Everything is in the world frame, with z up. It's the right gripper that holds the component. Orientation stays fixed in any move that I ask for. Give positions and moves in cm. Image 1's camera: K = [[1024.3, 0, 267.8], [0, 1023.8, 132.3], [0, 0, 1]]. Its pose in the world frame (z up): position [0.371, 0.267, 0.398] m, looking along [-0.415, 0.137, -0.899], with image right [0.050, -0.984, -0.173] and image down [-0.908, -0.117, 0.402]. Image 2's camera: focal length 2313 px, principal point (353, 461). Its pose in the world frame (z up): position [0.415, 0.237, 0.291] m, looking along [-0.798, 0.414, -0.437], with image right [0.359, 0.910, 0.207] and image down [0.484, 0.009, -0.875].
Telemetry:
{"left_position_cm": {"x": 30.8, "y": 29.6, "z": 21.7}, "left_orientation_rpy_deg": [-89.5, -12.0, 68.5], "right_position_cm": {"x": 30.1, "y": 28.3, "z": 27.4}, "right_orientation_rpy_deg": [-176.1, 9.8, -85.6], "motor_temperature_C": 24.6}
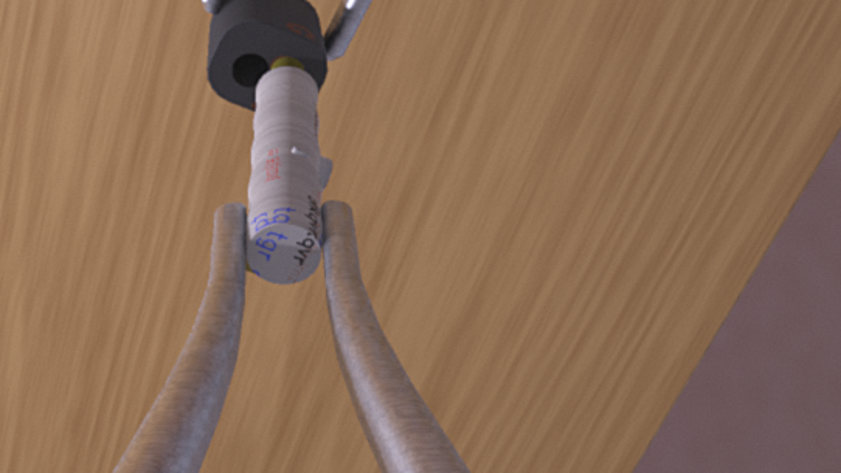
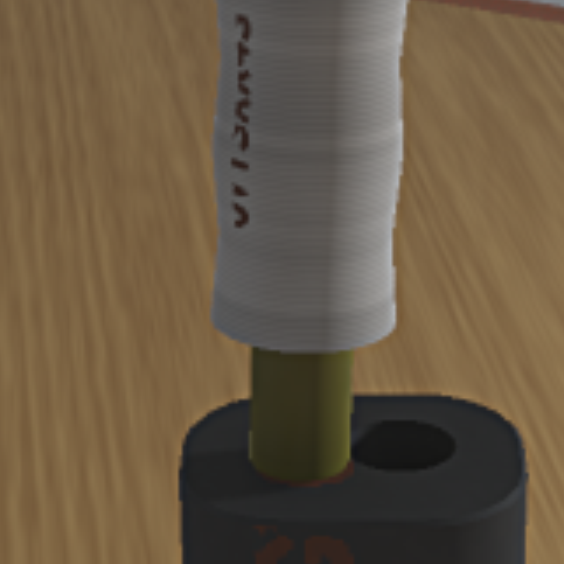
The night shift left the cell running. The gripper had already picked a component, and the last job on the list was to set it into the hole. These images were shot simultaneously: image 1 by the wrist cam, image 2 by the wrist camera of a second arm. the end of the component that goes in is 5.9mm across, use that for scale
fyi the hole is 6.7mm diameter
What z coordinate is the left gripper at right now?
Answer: 21.7
